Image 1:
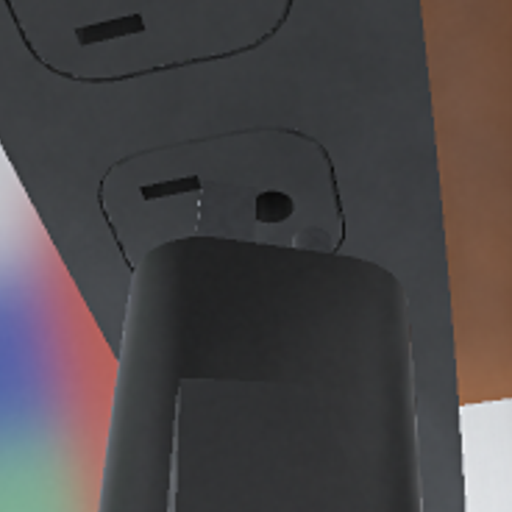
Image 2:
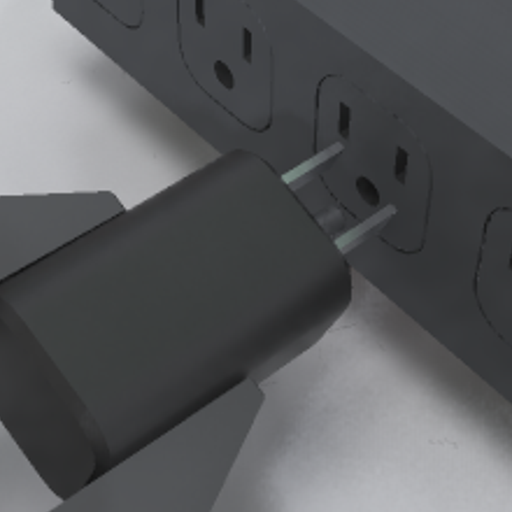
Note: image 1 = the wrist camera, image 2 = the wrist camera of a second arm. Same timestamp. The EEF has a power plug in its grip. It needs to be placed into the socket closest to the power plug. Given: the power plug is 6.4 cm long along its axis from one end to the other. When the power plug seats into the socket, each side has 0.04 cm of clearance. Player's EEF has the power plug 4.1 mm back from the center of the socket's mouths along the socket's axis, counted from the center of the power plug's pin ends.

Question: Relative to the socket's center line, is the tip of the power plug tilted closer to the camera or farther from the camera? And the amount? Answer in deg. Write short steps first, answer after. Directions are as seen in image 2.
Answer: If it were straight, the power plug would be seen about 61° from end-on
It's seen about 56° from end-on
Its tail end leans 61 - 56 = 5° closer to the camera, so its tip points farther from the camera
Answer: 5 deg farther

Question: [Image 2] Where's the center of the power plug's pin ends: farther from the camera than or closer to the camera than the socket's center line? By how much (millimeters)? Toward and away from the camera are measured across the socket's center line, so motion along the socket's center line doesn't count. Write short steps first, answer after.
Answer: Image 2: tip at (350, 199), socket at (370, 165)
Image 1: tip at (263, 231), socket at (224, 216)
Let g be the gap along the axis, d the offset away from image 2's camera, and s the offset downward in image 2
s ≈ 2.8 mm
In image 2 it looks 5.5 mm out along the axis: 0.86 g + 0.51 d = 5.5
In image 1 it looks 4.6 mm across the axis (right is positive): 0.93 d + 0.36 s = 4.6
Solving: g = 4.1 mm, d = 3.9 mm
Answer: 3.9 mm farther

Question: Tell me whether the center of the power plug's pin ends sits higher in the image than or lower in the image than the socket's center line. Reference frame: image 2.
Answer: Lower

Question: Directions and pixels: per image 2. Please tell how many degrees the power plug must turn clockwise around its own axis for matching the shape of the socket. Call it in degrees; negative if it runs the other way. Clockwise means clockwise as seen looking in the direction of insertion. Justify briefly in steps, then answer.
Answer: Across its tip, its midline runs from (322, 166) to (378, 233)
Matched to the socket, that would run from (318, 176) to (382, 224)
So it's rolled about 21° clockwise
Answer: -21

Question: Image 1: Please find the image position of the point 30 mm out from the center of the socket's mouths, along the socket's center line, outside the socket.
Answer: (231, 416)

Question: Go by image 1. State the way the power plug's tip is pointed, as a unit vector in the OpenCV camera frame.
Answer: [0.01, -0.85, 0.52]

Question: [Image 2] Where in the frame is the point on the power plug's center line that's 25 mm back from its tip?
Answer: (234, 274)

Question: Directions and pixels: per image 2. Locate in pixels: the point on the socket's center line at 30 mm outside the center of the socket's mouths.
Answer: (223, 258)

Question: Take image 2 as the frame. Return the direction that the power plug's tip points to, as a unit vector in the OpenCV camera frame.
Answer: [0.75, -0.44, 0.49]

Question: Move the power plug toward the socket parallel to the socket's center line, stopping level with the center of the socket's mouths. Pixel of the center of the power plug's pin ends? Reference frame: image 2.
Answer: (369, 187)

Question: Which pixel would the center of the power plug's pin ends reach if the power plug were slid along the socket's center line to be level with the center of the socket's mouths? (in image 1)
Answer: (262, 207)
